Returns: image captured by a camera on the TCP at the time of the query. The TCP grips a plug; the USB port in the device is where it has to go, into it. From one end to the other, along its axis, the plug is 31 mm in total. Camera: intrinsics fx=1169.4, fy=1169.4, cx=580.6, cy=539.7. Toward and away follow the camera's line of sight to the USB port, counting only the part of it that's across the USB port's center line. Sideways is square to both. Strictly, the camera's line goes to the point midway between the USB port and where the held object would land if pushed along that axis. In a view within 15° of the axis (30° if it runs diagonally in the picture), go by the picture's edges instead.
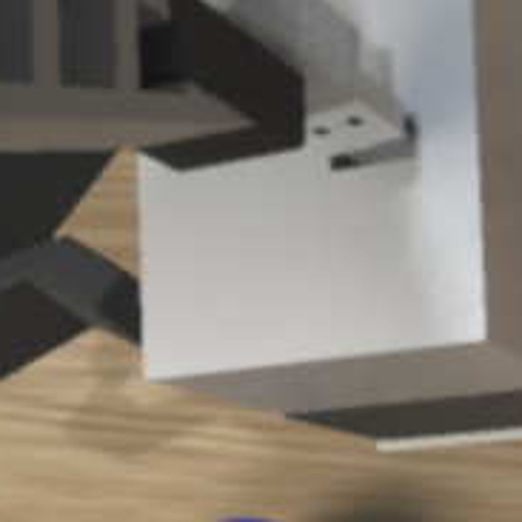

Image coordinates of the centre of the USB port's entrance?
(371, 145)
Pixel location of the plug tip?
(367, 131)
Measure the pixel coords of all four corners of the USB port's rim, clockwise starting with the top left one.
(328, 134), (414, 118), (415, 157), (330, 172)
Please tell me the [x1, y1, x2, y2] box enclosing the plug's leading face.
[329, 104, 405, 157]
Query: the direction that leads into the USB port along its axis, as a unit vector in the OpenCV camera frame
[0.31, 0.03, 0.95]
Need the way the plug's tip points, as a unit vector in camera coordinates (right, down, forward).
[0.46, 0.16, 0.87]
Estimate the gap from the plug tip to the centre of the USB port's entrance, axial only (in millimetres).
4.4 mm
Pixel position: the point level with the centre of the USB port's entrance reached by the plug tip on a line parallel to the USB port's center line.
(383, 143)
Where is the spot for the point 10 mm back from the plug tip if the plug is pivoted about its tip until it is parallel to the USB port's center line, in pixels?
(326, 101)
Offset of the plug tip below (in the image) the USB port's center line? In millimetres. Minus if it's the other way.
-1.2
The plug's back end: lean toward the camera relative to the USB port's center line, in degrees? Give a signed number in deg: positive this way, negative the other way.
-12
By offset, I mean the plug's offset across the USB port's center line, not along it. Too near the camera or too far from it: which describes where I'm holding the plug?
Too near the camera.
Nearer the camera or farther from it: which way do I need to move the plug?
Farther from it.
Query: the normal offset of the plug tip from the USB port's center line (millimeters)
1.7 mm
